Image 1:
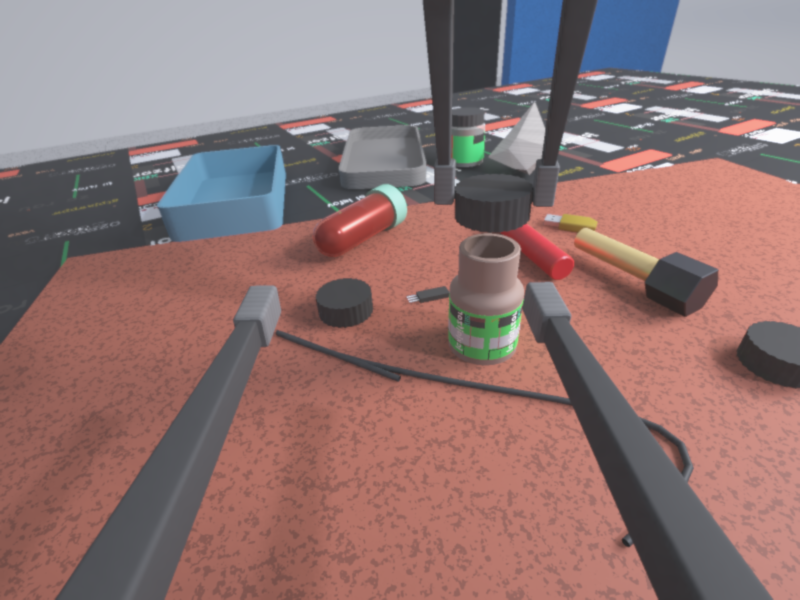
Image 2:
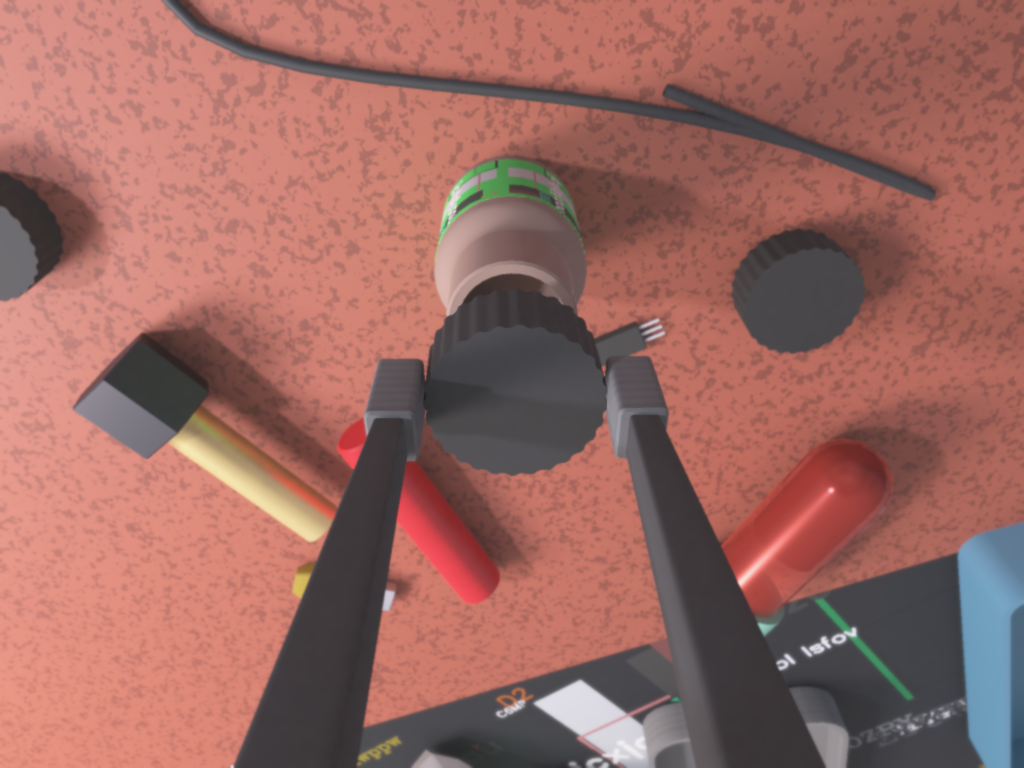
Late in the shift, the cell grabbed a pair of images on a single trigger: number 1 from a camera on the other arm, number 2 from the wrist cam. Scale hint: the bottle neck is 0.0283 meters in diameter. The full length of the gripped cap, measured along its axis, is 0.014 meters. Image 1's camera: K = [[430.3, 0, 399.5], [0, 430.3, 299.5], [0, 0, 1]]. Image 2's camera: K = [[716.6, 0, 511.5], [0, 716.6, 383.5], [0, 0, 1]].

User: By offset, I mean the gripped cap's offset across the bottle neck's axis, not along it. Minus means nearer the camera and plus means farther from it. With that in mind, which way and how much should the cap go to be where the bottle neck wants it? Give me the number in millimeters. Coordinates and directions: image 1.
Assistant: -1 mm
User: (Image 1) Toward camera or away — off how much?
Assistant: 1 mm away from the camera.
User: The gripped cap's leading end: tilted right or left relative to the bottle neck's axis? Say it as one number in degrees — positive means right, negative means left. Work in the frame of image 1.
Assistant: 1
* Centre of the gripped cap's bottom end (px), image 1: [491, 216]
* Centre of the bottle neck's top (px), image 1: [489, 246]
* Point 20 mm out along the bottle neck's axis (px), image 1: [492, 206]
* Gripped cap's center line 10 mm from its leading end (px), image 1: [492, 195]
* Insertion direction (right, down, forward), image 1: [0.05, 0.82, 0.57]
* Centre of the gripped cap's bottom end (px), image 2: [513, 365]
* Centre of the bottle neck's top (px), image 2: [512, 322]
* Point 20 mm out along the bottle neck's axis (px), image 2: [513, 374]
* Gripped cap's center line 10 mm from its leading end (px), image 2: [515, 394]
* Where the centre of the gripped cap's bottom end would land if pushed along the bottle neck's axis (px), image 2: [512, 328]
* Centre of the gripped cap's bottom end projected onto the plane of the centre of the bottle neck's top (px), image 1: [489, 245]
